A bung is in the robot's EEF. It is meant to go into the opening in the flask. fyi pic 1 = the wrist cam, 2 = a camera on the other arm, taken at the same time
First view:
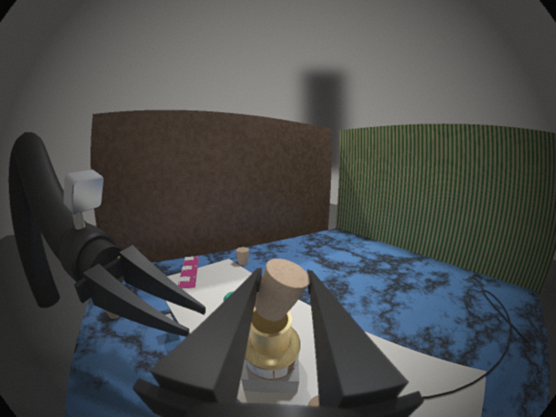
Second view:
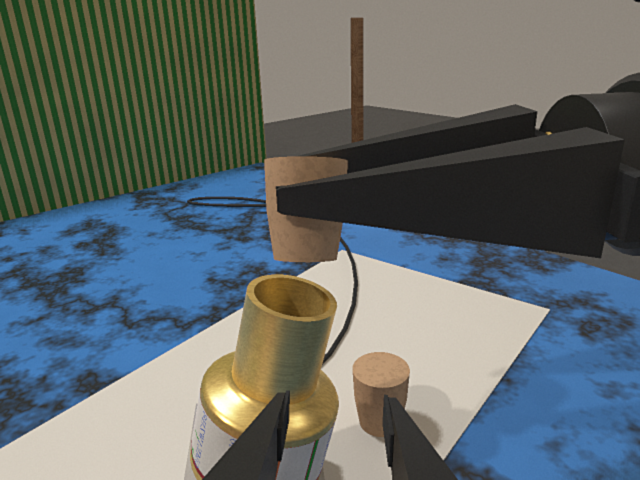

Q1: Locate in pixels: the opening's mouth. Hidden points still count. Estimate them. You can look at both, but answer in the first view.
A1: [269, 318]
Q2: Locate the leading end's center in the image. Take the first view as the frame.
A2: [270, 309]
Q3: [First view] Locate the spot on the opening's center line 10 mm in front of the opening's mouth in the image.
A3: [269, 312]
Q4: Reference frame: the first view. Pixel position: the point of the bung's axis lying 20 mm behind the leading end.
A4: [279, 291]
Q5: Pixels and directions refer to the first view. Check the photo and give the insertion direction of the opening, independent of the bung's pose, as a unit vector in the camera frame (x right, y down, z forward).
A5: [-0.01, 0.90, 0.43]
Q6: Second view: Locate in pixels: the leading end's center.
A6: [305, 259]
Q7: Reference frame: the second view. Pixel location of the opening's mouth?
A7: [292, 296]
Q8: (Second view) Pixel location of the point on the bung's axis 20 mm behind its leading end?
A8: [305, 208]
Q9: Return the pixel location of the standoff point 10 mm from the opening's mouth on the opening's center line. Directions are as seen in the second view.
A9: [297, 274]
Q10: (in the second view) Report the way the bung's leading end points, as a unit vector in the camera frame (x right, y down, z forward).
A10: [-0.01, 1.00, 0.05]
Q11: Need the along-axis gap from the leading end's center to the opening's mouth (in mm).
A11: 16.8
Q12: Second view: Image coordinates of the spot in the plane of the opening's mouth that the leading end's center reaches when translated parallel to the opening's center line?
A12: [297, 296]
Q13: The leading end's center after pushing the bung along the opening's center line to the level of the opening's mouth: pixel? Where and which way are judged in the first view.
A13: [270, 320]
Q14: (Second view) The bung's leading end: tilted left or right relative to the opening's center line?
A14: right
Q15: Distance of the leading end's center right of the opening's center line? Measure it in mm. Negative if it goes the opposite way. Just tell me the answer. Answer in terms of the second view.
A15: 1.8
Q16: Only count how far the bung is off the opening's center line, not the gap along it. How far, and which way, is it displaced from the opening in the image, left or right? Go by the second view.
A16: 1.8 mm right
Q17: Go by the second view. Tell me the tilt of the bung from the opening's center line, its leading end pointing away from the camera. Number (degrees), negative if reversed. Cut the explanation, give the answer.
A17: -18
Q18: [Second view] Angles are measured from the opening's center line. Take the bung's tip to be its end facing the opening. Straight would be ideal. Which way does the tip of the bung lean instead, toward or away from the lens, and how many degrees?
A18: Toward the lens, 18°
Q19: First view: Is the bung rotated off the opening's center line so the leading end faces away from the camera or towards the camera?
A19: towards
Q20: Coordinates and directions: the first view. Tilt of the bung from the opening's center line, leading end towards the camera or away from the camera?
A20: towards
